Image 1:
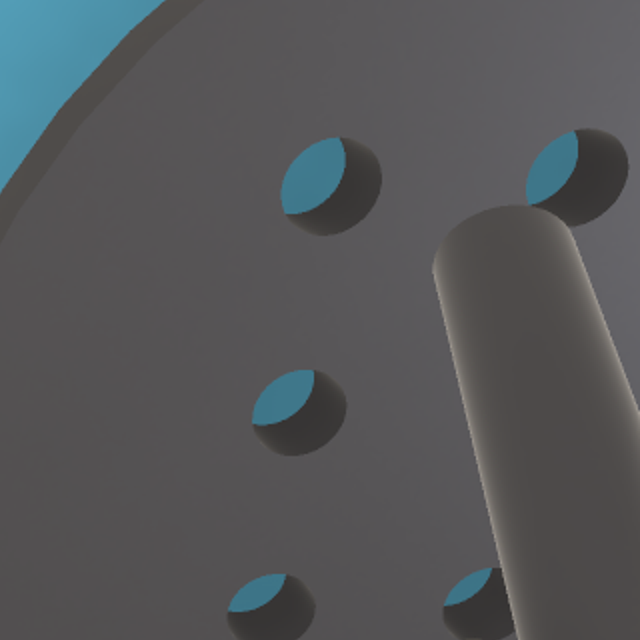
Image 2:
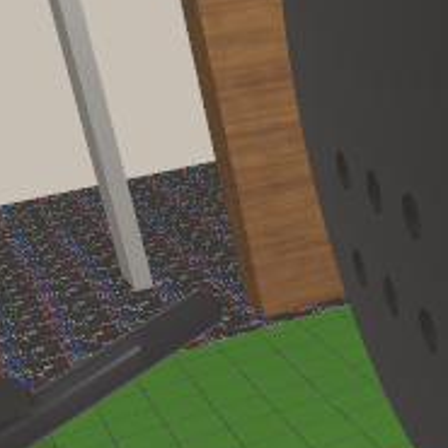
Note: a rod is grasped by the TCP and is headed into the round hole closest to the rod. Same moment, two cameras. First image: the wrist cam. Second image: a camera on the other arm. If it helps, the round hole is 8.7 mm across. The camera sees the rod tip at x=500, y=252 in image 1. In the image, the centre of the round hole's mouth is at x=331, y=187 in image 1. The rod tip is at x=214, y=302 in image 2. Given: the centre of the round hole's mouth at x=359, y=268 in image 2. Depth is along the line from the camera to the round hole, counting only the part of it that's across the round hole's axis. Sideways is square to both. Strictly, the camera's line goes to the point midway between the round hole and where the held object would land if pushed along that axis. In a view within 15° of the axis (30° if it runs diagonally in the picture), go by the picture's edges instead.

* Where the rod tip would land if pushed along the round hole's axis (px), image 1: x=324, y=159
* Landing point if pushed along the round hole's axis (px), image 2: x=356, y=269
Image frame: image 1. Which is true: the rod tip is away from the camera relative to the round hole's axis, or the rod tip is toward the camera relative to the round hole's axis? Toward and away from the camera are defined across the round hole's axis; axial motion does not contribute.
Toward
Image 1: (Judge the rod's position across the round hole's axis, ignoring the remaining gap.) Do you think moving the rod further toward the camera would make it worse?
Yes
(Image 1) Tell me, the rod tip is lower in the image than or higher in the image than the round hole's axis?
Higher
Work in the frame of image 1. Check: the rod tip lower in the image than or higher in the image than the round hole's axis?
Higher
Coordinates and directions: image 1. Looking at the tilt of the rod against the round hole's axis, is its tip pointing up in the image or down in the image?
Up
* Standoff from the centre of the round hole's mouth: 30.6 mm
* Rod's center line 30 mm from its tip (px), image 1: x=588, y=544
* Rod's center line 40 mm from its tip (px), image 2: x=36, y=416
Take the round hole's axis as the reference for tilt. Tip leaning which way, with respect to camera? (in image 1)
Away from the camera.
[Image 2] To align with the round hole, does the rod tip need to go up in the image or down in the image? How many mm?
Up, 0.1 mm
